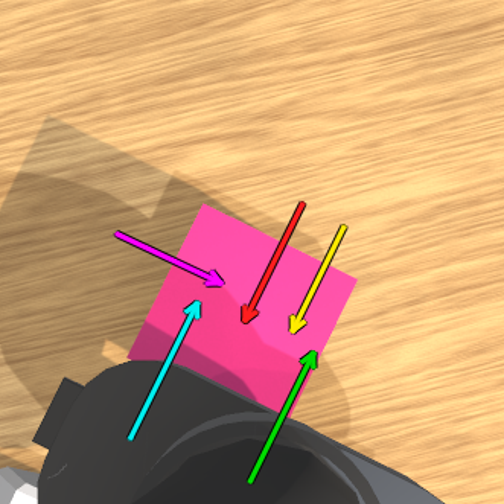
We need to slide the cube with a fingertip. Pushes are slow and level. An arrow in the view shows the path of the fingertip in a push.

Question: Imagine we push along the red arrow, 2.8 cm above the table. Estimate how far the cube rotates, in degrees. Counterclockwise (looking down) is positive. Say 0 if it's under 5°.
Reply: 0
